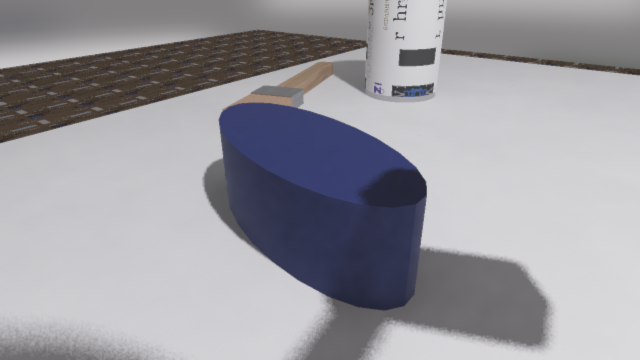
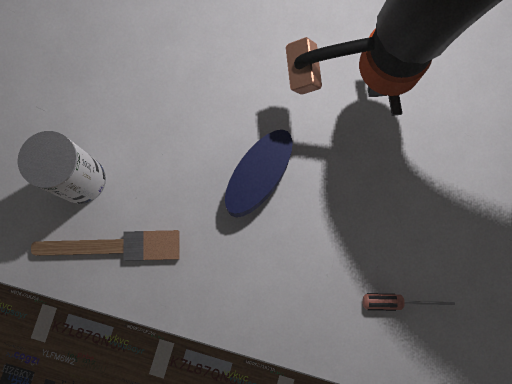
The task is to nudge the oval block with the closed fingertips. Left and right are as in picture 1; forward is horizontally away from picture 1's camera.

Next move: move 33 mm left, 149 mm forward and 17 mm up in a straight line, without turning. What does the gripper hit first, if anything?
Nothing
